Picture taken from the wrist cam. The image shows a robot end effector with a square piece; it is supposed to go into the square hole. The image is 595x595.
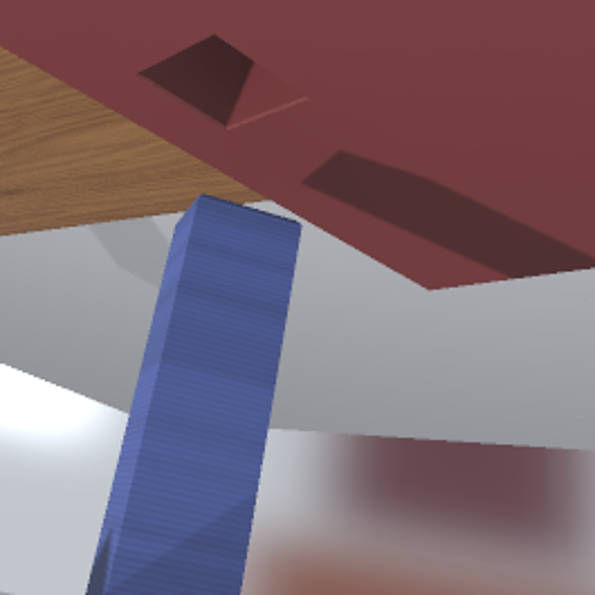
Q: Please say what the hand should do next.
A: Tilt the square piece's rear end 3 degrees nearer to the camera, pivoting on its leading end. Turn it 25 degrees clockwise, as seen from its rear end. Shift the square piece 4.3 mm to the left and 7.6 mm nearer to the camera. Then slide it straight in.

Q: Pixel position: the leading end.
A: (236, 220)

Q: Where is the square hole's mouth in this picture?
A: (220, 86)

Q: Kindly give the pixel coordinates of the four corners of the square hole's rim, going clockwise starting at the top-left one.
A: (138, 75), (214, 36), (305, 98), (226, 128)

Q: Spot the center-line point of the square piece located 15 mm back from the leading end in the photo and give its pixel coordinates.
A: (203, 382)

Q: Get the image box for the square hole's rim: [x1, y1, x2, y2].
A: [138, 36, 305, 128]

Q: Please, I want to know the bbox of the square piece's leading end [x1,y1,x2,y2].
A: [181, 193, 296, 244]

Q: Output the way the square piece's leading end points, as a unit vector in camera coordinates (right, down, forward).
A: [0.19, -0.87, 0.46]

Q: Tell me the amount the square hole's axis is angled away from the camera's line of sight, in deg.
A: 59

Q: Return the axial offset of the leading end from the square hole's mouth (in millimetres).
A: 9.6

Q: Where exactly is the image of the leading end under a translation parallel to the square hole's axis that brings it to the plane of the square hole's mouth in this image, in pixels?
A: (255, 133)

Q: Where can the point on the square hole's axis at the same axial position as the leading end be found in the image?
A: (198, 178)

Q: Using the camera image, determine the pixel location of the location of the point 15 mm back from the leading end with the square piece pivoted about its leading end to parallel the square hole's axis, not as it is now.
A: (203, 380)
